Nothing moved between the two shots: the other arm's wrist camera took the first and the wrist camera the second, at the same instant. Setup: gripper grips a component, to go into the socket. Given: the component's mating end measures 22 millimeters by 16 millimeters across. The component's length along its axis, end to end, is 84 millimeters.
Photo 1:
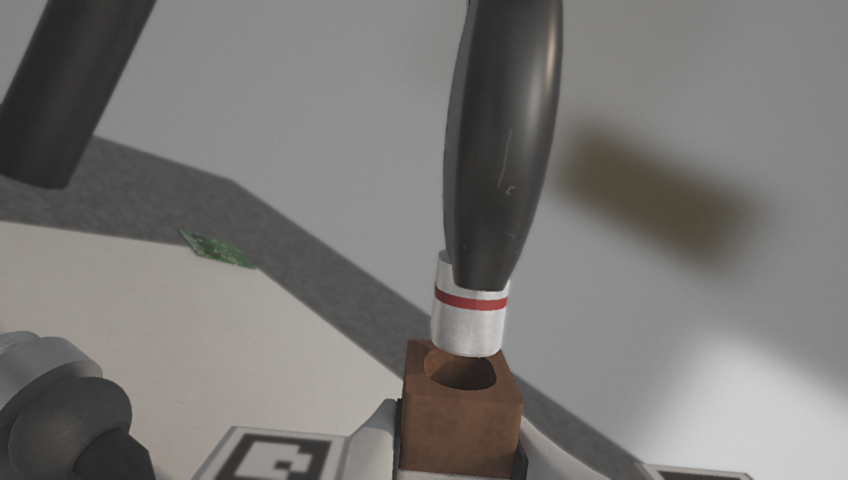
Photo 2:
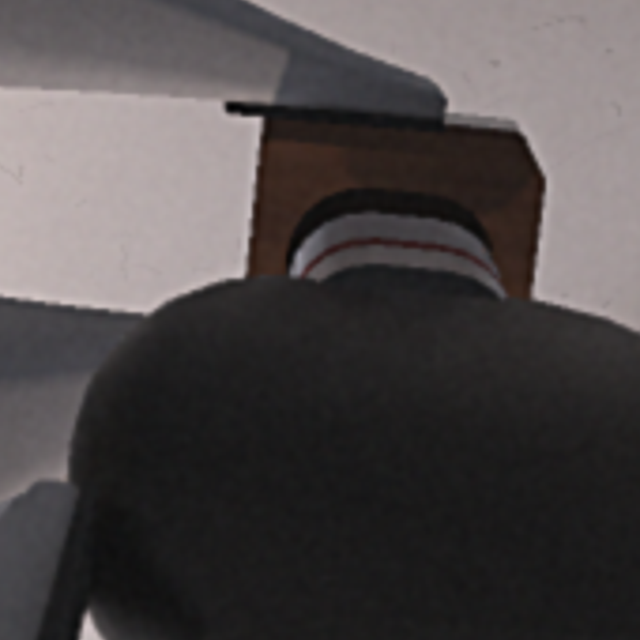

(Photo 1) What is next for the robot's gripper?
It's lined up and straight, so guide it straight in.

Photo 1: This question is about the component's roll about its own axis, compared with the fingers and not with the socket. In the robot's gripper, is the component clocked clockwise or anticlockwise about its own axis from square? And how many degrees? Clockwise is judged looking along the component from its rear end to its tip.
0°
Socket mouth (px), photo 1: (459, 367)
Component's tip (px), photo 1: (463, 339)
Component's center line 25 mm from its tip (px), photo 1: (476, 233)
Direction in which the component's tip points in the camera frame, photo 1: [-0.10, 0.98, 0.17]
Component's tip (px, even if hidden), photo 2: (394, 288)
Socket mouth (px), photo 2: (391, 266)
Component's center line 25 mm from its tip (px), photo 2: (407, 370)
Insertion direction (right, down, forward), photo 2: [-0.02, -0.13, 0.99]
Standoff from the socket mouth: 7.1 mm
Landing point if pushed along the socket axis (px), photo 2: (391, 268)
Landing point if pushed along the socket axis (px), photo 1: (460, 367)
